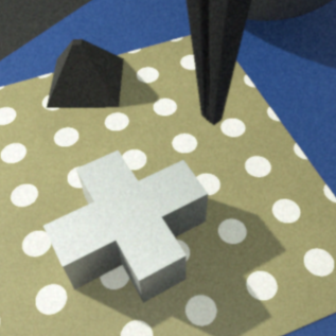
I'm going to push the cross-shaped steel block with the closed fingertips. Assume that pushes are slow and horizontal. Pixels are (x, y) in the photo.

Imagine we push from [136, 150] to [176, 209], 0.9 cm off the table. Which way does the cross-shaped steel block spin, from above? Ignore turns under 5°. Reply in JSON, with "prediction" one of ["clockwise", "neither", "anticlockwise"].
{"prediction": "clockwise"}
